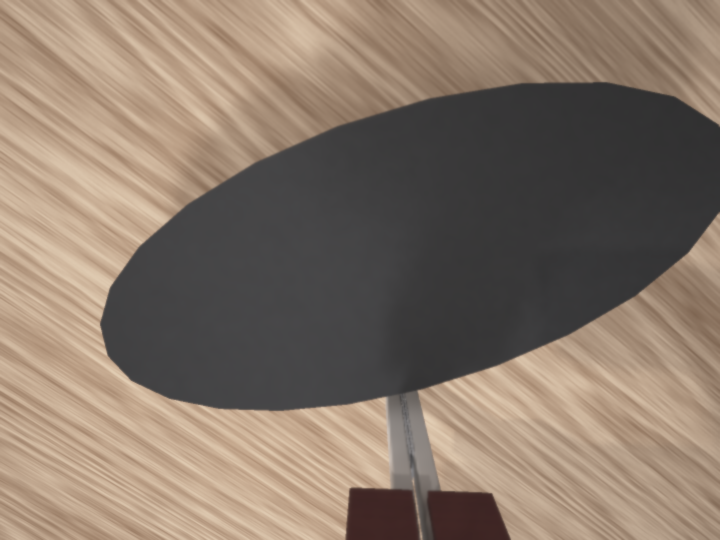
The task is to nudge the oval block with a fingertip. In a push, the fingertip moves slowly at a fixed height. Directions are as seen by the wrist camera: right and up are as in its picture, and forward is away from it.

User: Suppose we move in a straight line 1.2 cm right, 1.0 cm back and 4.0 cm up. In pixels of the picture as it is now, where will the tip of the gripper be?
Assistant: (435, 297)

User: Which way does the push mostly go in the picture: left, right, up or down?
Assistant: up

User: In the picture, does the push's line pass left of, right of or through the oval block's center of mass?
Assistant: Right of it

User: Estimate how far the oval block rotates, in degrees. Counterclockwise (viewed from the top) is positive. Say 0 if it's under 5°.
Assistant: 16
